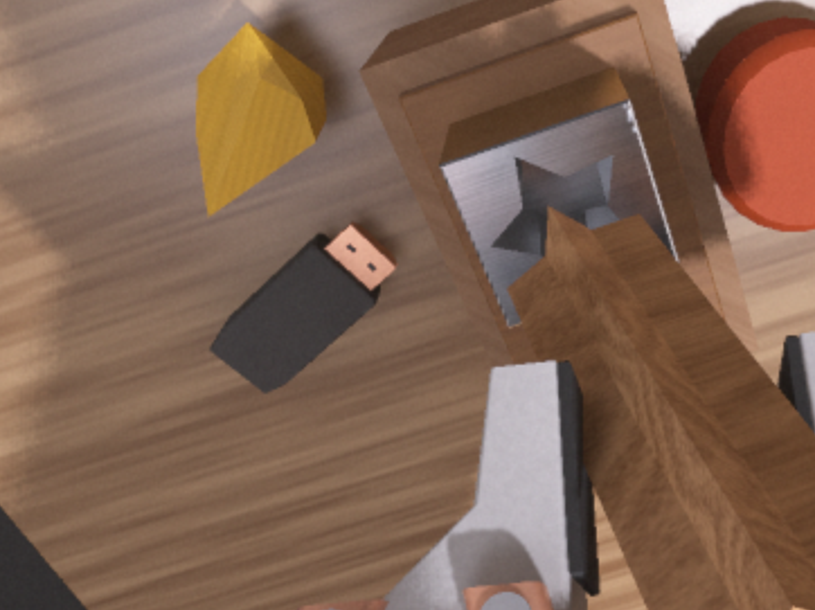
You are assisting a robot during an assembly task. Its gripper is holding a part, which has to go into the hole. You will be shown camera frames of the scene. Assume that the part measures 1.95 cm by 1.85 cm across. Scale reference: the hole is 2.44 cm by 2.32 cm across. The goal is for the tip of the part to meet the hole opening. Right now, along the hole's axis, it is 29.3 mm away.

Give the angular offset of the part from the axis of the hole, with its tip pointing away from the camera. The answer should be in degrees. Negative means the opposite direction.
-5.8

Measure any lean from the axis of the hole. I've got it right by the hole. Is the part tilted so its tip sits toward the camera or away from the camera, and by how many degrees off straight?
Tip toward the camera, 5.8°

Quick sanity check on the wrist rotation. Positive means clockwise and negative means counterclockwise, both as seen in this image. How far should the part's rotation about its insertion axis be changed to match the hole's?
-10.6°

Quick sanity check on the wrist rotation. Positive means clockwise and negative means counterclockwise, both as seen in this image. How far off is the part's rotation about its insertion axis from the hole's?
10.6°

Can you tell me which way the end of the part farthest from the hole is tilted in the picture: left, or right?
Right

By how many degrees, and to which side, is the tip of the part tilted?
11.1° to the left

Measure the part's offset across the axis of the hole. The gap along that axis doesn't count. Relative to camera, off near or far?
Near

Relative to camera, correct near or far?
Far
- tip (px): [583, 270]
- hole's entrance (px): [565, 220]
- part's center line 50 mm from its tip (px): [732, 517]
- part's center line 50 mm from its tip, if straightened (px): [618, 496]
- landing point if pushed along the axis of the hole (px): [572, 199]
